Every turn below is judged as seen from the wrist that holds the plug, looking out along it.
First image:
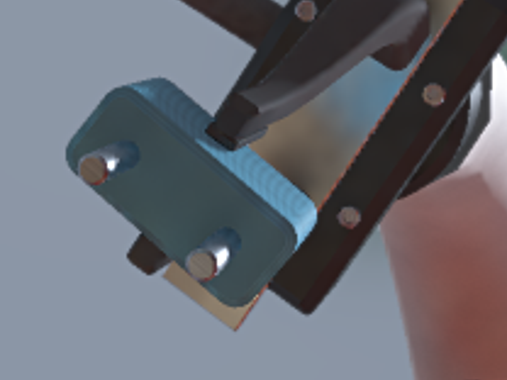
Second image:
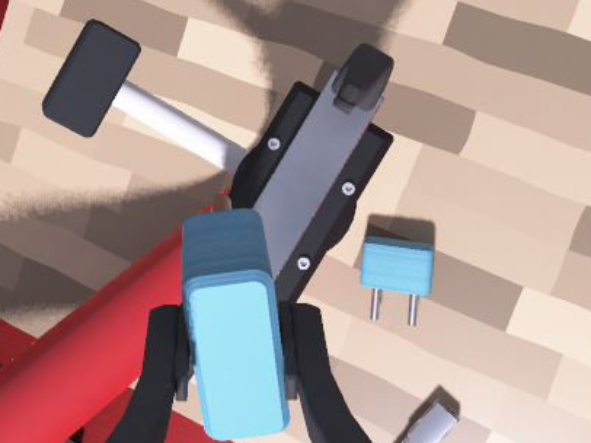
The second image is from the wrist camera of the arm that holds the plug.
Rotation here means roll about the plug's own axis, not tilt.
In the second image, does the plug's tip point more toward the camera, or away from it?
away
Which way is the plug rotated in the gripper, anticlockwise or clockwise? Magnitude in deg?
anticlockwise, 6°
